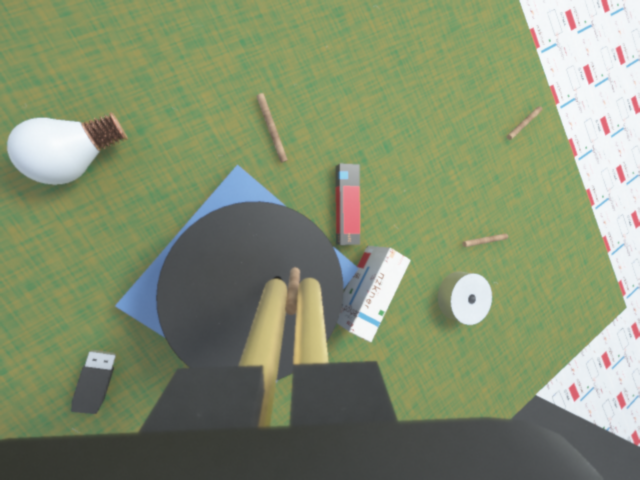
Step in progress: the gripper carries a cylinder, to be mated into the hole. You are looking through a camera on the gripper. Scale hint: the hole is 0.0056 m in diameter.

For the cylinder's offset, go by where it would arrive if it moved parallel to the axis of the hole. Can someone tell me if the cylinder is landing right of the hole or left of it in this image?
It's landing right of it.
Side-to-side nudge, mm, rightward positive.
-6.8 mm
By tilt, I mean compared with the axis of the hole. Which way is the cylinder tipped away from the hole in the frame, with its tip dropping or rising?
rising
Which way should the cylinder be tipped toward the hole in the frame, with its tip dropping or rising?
dropping
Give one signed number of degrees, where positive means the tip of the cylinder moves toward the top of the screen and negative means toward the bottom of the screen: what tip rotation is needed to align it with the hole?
-12
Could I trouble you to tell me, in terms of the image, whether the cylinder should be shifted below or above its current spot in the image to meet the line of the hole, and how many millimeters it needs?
Below, 7.2 mm
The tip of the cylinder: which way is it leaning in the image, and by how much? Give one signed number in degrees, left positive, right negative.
-16°
